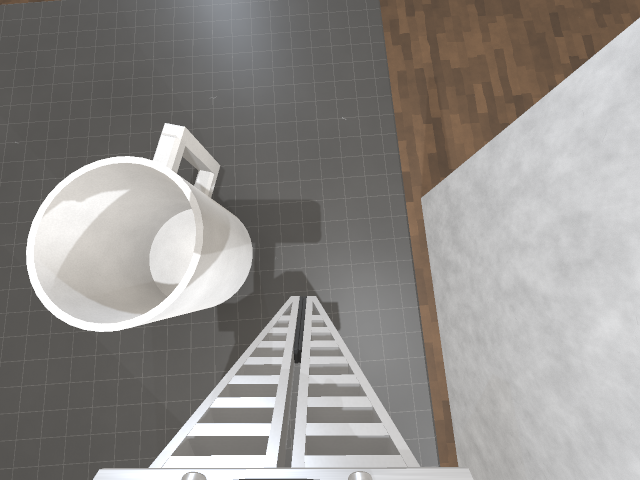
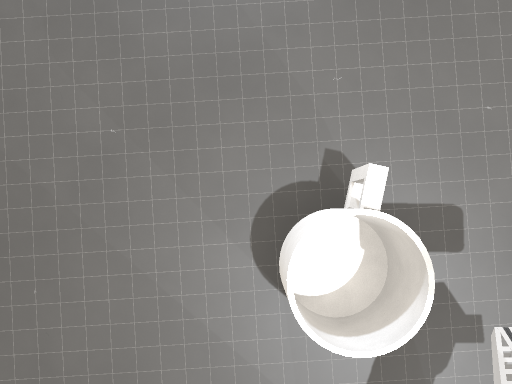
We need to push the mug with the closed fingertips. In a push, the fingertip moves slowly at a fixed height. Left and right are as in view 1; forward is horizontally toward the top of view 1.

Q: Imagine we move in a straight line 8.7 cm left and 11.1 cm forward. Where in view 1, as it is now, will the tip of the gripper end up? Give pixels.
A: (155, 104)

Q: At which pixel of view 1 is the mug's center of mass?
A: (177, 242)

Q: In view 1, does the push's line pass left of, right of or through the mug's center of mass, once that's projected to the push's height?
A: Right of it

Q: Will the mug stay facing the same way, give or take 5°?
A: No.
